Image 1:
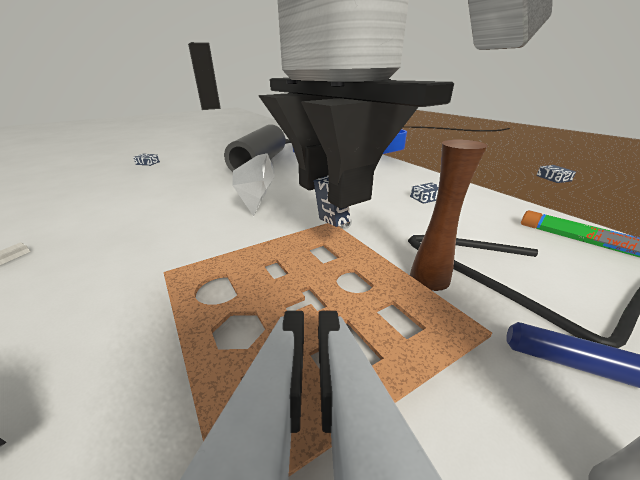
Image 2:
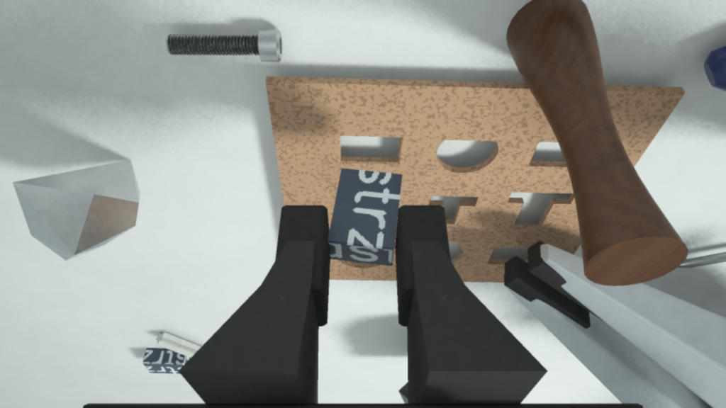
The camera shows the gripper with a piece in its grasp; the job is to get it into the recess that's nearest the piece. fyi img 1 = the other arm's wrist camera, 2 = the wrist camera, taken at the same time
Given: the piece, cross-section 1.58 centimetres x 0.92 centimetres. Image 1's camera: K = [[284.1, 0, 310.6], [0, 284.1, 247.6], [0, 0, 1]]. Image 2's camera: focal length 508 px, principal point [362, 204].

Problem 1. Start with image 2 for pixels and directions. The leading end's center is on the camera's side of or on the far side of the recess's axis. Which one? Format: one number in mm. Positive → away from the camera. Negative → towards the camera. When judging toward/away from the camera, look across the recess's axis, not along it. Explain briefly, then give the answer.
Image 2: leading end at [371, 180], recess at [369, 150]
Image 1: leading end at [334, 220], recess at [323, 252]
Let g be the gap along the axis, d the offset away from image 2's camera, and s the offset to the right in image 2
s ≈ 0.4 mm
In image 2 it looks 7.9 mm out along the axis: 0.73 g + 0.69 d = 7.9
In image 1 it looks 16.8 mm out along the axis: 0.84 g - 0.32 d - 0.45 s = 16.8
Solving: g = 17.5 mm, d = -7.1 mm
Answer: -7.1
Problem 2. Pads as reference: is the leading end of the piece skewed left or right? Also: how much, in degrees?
7° right
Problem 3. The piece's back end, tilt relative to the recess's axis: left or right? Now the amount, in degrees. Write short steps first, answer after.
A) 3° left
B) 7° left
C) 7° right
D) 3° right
Leading end at [371, 180]
20 mm back along its center line: [361, 246]
If it were straight, that would be at [372, 244]
The difference has a component of 10.8 px left
At about 4.11 px/mm, that's 10.8 / 4.11 = 2.6 mm
Its back end leans asin(2.6 / 20) = 7° that way, so its leading end points right
Answer: B
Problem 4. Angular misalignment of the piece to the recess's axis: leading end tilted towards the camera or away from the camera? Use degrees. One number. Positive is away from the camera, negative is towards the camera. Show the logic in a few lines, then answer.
Leading end at [371, 180]
20 mm back along its center line: [361, 246]
If it were straight, that would be at [372, 244]
The difference has a component of 3.1 px away from the camera
At about 2.22 px/mm, that's 3.1 / 2.22 = 1.4 mm
Its back end leans asin(1.4 / 20) = 4° that way, so its leading end points towards the camera
Answer: -4
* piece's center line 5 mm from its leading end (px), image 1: [333, 212]
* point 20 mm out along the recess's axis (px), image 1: [323, 220]
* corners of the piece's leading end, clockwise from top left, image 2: [341, 167], [402, 173], [400, 193], [343, 187]
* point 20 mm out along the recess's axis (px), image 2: [370, 204]
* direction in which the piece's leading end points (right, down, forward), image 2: [0.13, -0.83, 0.54]
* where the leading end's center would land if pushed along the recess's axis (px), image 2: [371, 133]
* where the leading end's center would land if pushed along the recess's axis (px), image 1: [333, 248]
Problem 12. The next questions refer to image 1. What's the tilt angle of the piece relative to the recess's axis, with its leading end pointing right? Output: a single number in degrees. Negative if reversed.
8
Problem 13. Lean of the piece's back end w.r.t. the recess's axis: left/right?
left
